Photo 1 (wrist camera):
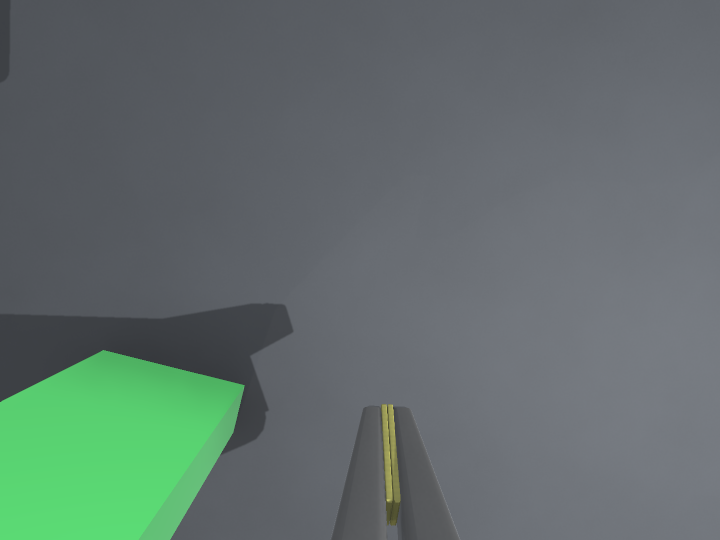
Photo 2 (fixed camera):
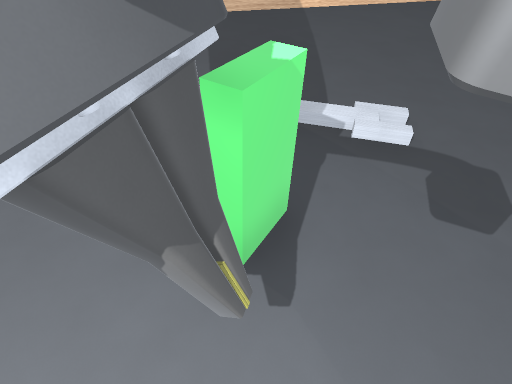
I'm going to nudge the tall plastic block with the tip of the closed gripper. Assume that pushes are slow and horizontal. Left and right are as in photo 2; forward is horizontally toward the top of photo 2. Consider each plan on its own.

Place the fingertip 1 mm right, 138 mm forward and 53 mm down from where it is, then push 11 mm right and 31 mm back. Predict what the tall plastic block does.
It slides, and turns clockwise by about 20° (seen from above).

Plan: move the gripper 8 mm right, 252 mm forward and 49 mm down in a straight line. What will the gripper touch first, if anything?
The tall plastic block
